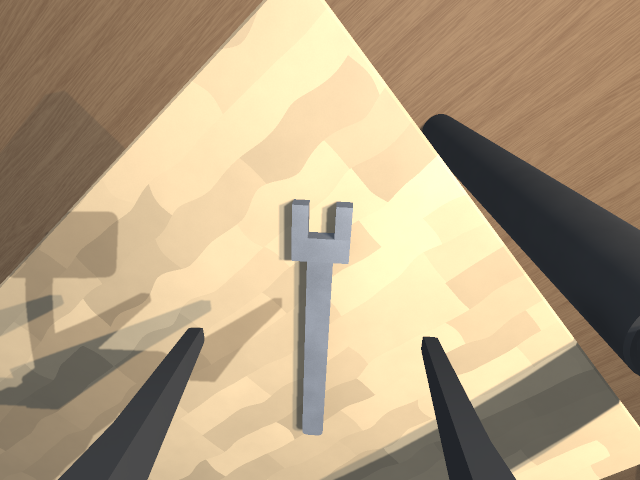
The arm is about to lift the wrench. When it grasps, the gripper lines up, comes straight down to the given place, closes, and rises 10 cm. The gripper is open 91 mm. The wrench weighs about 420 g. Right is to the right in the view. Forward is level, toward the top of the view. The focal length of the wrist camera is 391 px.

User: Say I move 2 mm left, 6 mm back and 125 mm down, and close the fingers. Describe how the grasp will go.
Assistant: It swings in the fingers, since they grip too far from its center of mass.

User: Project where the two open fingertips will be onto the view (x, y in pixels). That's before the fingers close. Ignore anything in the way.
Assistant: (258, 227) and (386, 231)

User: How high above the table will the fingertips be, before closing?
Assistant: 6 mm

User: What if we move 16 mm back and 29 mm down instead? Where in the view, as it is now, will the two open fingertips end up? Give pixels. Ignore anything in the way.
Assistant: (226, 321) and (407, 328)

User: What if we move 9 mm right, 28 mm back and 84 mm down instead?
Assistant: (264, 284) and (406, 289)
